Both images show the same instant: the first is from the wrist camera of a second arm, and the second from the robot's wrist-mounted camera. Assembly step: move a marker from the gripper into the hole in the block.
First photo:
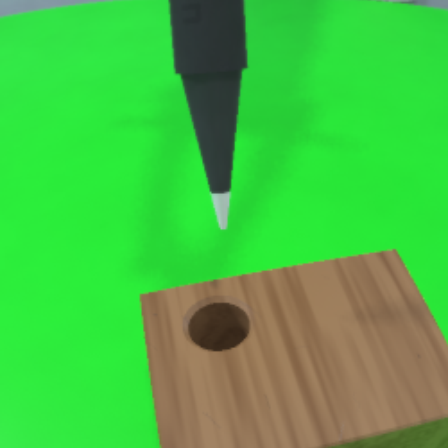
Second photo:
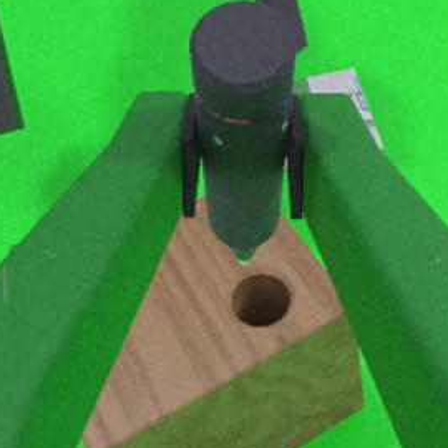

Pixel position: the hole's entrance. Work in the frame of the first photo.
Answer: [218, 322]

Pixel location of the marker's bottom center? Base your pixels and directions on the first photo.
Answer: [223, 228]

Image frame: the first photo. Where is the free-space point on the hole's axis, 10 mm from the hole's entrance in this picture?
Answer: [215, 295]

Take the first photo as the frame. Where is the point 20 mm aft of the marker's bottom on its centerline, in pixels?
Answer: [216, 141]

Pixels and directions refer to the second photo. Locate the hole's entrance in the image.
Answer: [259, 297]

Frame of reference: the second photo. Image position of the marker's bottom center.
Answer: [243, 262]

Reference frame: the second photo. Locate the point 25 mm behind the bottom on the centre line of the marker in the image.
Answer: [243, 229]

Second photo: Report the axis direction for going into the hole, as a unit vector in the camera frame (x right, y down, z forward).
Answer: [0.16, 0.77, 0.61]

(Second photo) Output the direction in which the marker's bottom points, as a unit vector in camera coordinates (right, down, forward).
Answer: [0.04, 0.53, 0.84]

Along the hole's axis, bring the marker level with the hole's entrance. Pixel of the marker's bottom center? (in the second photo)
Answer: [257, 321]

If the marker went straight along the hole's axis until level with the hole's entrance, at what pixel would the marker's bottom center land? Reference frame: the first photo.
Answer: [230, 302]

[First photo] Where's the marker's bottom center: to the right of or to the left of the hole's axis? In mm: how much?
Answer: 3.4 mm right

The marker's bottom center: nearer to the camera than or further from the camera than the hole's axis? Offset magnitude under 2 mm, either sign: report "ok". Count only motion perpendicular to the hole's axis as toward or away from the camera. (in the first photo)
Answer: Further

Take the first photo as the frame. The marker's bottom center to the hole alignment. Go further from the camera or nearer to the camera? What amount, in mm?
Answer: 6.1 mm nearer

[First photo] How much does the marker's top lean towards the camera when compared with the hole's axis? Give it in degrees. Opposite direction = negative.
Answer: -20

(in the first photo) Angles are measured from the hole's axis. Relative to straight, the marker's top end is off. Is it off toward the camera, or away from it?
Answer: away
